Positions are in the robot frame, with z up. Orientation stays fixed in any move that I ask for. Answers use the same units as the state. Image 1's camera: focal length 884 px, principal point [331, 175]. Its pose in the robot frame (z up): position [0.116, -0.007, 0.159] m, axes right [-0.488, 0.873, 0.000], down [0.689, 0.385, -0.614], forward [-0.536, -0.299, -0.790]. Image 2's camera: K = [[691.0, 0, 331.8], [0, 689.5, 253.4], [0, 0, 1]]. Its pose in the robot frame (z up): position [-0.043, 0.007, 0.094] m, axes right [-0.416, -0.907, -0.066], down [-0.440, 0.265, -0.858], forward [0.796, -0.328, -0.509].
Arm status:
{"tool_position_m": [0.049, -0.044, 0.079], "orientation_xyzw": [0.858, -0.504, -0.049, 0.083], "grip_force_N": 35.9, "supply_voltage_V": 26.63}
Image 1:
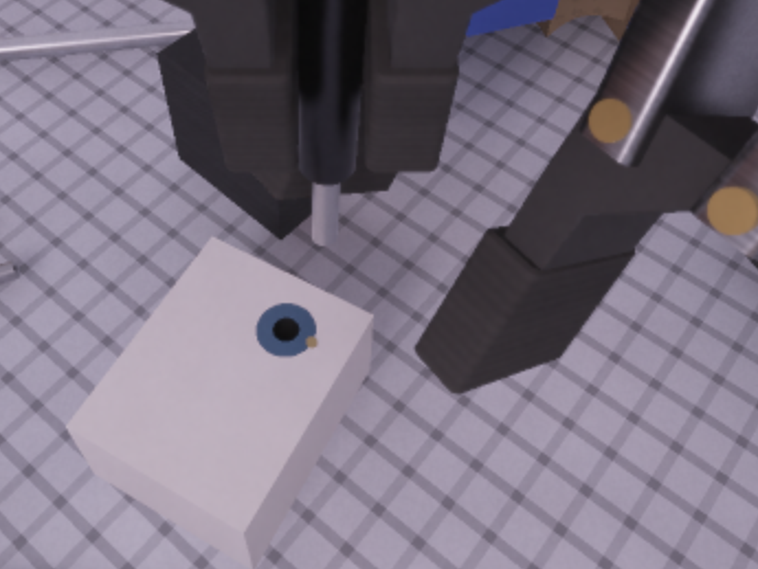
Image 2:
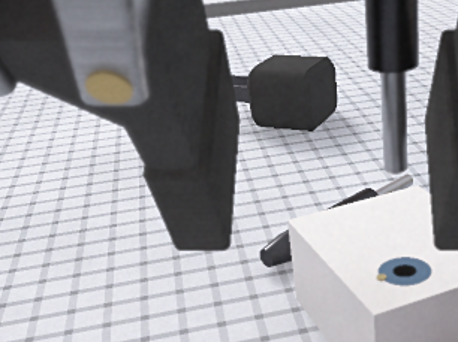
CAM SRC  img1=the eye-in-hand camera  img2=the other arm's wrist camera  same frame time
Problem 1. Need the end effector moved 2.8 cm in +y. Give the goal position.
[0.049, -0.016, 0.079]
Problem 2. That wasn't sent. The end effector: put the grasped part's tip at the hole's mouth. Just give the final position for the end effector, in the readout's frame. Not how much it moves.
[0.055, -0.049, 0.055]
